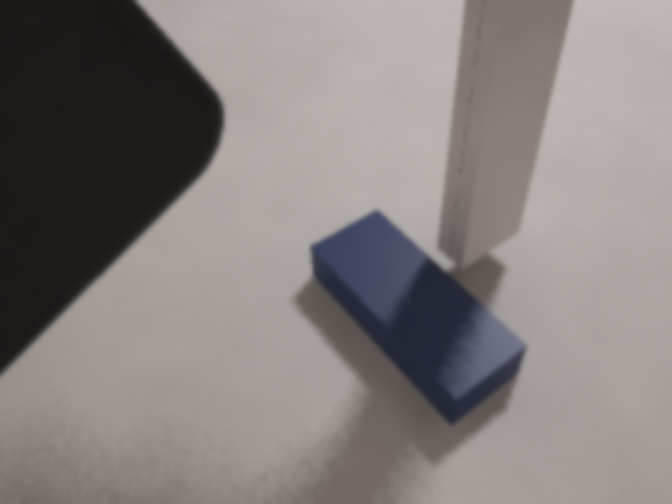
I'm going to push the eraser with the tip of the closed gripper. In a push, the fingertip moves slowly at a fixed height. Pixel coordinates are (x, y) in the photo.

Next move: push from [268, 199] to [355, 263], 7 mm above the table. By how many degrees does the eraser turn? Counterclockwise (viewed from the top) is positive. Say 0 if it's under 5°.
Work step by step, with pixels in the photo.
In the photo, it goes mostly right.
The center of mass is at [410, 307].
The push's line passes through the center of mass.
Pushing right, through the center of mass, slides it with almost no turn.
Answer: 0
